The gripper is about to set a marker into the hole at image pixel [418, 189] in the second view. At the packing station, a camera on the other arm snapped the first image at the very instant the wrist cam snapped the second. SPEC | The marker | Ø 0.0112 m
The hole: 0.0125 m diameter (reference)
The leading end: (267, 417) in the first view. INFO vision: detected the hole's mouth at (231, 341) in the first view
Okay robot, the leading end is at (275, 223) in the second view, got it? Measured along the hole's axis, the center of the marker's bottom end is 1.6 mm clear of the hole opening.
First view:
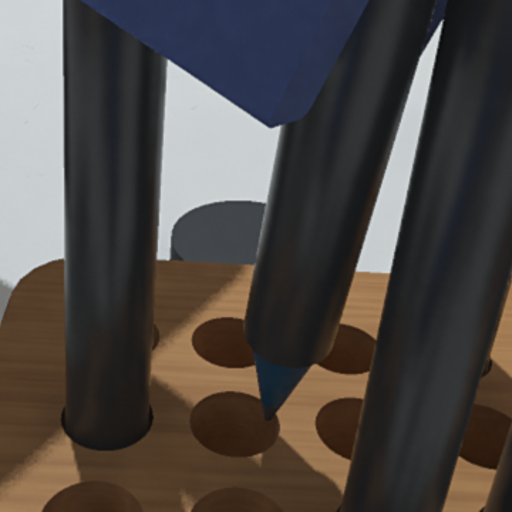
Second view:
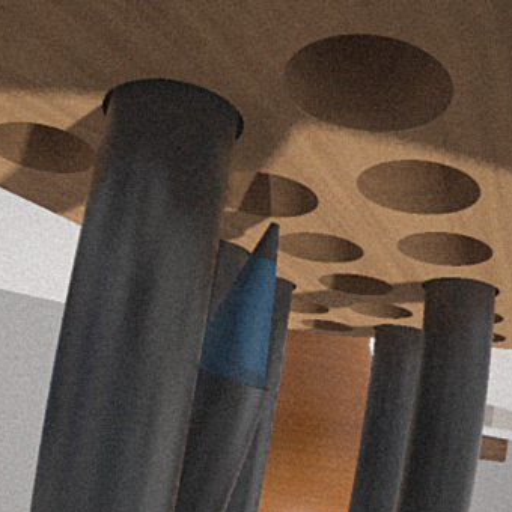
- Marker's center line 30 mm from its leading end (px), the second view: (190, 467)

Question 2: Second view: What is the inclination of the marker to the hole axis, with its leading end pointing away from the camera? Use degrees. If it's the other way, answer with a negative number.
-6

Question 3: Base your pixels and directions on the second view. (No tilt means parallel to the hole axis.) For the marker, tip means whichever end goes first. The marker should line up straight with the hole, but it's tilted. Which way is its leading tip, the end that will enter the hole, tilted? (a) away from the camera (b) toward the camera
b
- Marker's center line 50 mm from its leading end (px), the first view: (339, 122)
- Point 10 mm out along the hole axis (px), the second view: (413, 287)

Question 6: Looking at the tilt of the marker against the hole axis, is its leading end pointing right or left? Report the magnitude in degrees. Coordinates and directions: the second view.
Right, 11°

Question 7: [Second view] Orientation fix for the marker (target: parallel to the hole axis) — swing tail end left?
No

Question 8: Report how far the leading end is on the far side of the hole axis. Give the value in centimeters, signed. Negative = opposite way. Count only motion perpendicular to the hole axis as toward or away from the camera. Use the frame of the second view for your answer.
+1.03

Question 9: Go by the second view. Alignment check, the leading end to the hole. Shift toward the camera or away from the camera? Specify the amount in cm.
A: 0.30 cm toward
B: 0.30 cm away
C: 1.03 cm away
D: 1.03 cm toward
D
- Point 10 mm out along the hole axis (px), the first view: (237, 288)
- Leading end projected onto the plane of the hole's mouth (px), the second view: (276, 211)
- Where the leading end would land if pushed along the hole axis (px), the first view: (266, 426)

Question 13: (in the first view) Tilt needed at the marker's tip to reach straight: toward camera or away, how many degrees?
Toward, 12°
